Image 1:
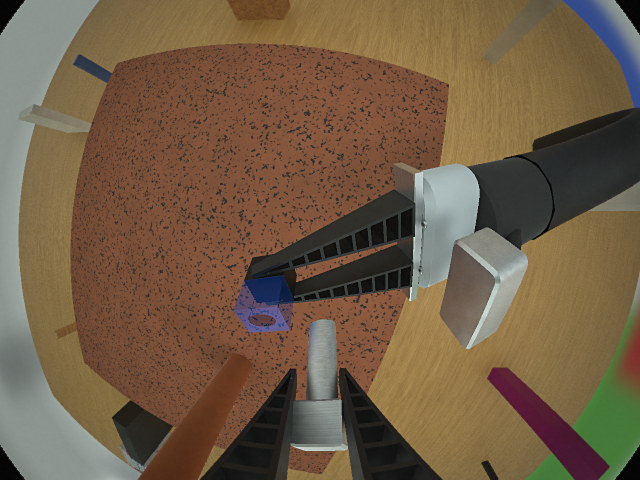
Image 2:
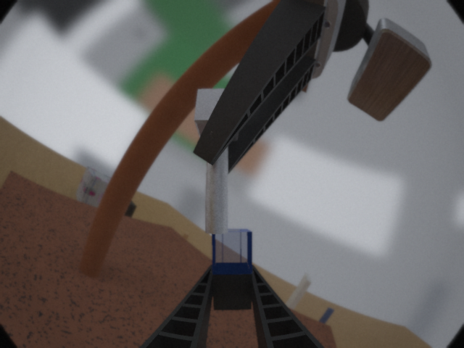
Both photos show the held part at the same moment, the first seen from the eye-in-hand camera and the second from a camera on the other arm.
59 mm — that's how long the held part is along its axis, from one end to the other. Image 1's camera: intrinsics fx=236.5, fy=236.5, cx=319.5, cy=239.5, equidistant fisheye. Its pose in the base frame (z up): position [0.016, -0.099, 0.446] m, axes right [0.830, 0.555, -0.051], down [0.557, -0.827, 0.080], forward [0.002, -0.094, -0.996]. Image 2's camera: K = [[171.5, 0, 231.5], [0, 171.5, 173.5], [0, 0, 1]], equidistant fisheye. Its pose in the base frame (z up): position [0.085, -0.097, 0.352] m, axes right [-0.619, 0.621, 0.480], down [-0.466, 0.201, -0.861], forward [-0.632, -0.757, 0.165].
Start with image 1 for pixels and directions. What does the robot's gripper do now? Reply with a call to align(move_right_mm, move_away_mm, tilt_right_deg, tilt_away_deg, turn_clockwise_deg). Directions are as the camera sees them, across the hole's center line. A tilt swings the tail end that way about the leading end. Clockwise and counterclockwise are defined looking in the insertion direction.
align(-29.6, 5.0, 0, 0, 1)

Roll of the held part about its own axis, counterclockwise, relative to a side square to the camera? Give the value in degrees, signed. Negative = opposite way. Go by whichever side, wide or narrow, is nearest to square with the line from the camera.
+13

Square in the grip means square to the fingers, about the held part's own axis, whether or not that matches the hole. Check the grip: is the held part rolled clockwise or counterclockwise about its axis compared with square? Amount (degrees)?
counterclockwise, 13 degrees
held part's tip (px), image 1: [322, 324]
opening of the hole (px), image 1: [262, 320]
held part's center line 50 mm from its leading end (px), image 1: [321, 427]
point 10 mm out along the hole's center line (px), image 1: [258, 337]
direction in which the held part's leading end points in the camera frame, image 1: [0.01, -0.56, 0.83]
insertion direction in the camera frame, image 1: [0.01, -0.56, 0.83]
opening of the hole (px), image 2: [231, 230]
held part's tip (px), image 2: [216, 232]
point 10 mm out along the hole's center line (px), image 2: [231, 212]
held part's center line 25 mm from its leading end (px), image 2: [217, 167]
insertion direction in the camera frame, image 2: [0.01, 0.97, -0.25]
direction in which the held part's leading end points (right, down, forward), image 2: [0.01, 0.97, -0.25]
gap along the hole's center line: 1.3 mm
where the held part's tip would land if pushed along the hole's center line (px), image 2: [216, 235]
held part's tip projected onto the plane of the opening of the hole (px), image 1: [322, 322]
